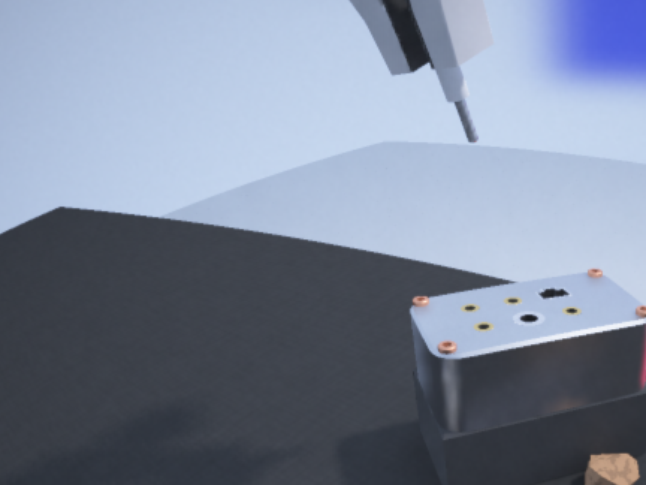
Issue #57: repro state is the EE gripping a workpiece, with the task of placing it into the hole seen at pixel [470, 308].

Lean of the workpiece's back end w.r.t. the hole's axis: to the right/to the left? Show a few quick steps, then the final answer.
Tip at (473, 141)
20 mm back along its center line: (456, 92)
If it were straight, that would be at (470, 87)
The difference has a component of 14.7 px to the left
At about 2.88 px/mm, that's 14.7 / 2.88 = 5.1 mm
Its back end leans asin(5.1 / 20) = 15° that way, so its tip points to the right
Answer: Left

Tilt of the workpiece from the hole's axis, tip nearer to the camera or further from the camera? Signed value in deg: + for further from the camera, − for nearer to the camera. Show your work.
If it were straight, the workpiece would be seen about 81° from end-on
It's seen about 68° from end-on
Its back end leans 81 - 68 = 13° nearer to the camera, so its tip points further from the camera
Answer: +13

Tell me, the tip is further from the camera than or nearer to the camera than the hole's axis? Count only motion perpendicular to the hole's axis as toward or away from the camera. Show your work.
Tip at (473, 141), hole at (470, 308)
Gap along the axis ≈ 65.0 mm
Pushed straight in, it lands at (482, 301)
Its miss has a component of 6.2 px further from the camera
Scale that way ≈ 1.05 px/mm
Offset = 6.2 / 1.05 = 5.9 mm
Answer: Further
